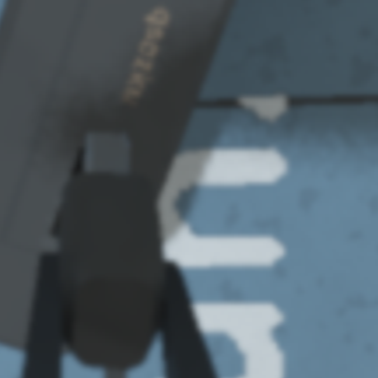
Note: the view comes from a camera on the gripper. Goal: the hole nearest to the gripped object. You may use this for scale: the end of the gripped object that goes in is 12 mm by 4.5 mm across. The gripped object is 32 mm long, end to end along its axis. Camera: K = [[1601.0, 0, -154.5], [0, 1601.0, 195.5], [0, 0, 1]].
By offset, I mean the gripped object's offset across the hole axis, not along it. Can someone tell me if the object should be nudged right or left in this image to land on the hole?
It should be nudged left.

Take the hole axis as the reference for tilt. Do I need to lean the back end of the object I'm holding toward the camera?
Yes.

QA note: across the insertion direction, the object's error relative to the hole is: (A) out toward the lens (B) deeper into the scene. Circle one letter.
A

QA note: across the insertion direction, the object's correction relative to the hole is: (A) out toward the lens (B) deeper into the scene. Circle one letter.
B

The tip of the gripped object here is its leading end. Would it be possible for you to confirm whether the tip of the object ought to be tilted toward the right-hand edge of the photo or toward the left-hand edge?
It ought to be tilted toward the right-hand edge.

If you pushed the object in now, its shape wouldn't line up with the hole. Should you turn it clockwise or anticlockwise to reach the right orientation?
Turn it clockwise.

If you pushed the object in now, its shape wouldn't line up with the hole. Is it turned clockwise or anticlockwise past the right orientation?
It's turned anticlockwise past it.

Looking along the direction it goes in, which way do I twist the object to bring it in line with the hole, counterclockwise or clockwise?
Twist it 14° clockwise.
